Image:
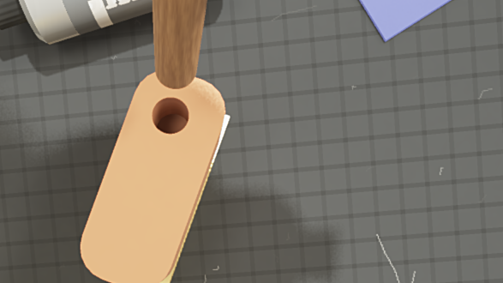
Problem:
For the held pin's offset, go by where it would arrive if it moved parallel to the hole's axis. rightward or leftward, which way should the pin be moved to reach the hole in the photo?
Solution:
leftward
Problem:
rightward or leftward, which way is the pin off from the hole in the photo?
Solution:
rightward
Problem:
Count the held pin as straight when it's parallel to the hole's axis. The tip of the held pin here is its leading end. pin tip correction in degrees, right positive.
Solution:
2
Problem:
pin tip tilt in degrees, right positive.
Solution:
-2
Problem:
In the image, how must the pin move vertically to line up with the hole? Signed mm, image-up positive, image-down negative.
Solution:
-5.9 mm
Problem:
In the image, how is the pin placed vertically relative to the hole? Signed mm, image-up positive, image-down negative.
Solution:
+5.9 mm
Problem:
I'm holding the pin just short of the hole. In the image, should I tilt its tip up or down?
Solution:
Up
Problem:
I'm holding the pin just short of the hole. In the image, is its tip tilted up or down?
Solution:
Down
